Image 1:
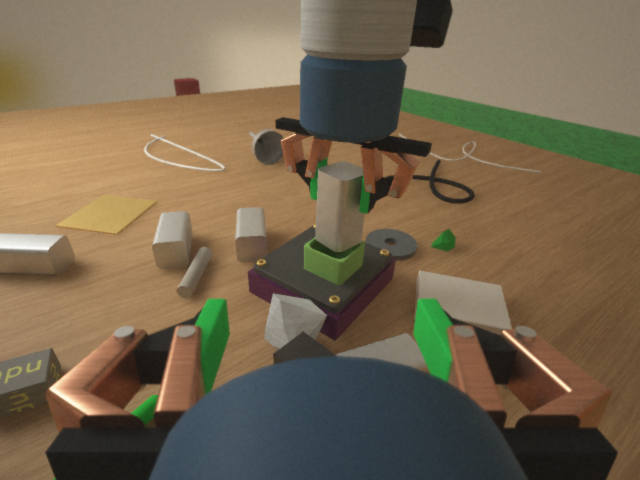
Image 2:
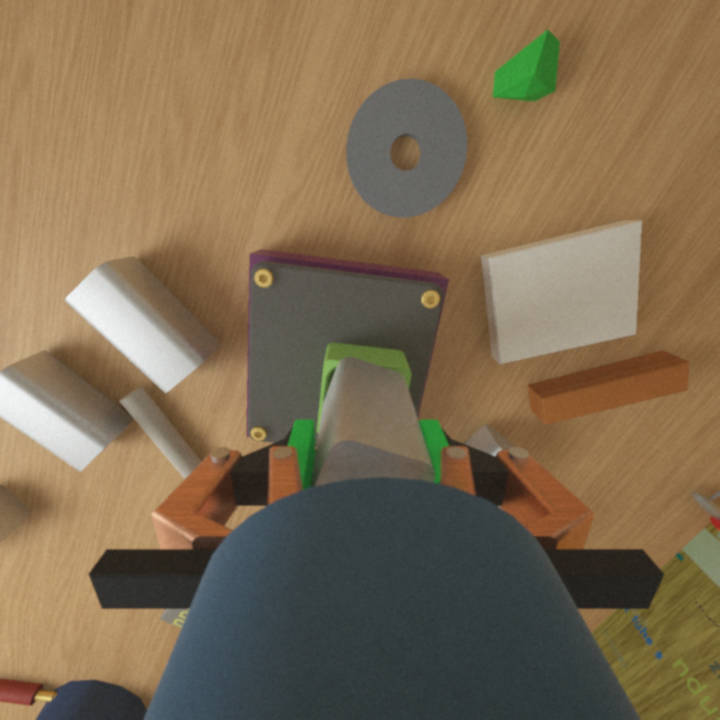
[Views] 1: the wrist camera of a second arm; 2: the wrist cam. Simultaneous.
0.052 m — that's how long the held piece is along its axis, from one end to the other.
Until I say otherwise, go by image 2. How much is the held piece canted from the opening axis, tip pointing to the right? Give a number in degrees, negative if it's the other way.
0.0
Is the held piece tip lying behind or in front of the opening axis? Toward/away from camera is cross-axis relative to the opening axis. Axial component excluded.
In front
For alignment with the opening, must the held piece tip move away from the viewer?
Yes
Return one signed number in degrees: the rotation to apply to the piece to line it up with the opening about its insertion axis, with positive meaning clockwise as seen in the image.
-12.4
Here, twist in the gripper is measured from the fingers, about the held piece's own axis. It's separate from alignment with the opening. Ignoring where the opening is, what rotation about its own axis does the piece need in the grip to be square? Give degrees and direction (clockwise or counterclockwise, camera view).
19.6° counterclockwise
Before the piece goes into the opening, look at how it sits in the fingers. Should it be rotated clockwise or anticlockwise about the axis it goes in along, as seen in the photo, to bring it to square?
It should be rotated anticlockwise.
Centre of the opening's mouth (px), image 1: (334, 244)
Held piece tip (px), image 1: (338, 239)
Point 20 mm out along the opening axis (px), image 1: (336, 219)
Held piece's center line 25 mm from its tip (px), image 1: (340, 208)
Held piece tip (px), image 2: (363, 395)
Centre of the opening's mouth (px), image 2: (362, 403)
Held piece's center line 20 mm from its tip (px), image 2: (365, 423)
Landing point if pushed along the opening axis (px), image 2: (363, 393)
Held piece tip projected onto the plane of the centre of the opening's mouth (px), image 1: (338, 241)
